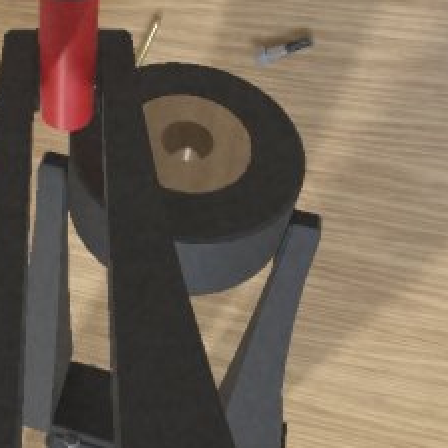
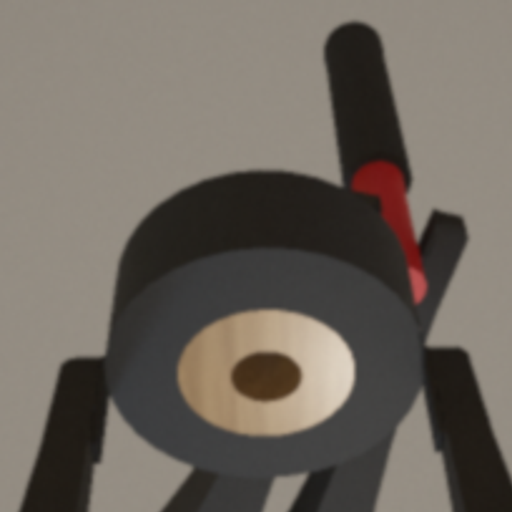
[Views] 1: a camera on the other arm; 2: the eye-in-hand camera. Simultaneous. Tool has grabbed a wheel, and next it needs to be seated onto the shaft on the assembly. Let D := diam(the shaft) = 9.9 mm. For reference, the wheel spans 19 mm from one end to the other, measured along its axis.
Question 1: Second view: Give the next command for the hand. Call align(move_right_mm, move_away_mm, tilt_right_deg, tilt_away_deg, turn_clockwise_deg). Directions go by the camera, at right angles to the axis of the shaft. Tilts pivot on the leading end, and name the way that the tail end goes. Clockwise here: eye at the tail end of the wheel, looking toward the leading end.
align(21.8, 9.0, 0, 0, 0)
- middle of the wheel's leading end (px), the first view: (187, 140)
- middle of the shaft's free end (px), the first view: (67, 111)
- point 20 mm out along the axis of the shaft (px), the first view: (65, 177)
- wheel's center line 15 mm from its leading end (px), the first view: (178, 186)
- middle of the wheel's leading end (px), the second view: (264, 293)
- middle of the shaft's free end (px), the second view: (397, 289)
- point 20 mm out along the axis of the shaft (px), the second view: (412, 372)
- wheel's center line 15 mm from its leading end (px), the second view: (266, 359)
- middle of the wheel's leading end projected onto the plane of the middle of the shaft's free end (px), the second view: (263, 262)
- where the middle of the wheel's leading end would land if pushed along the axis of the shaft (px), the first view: (192, 113)
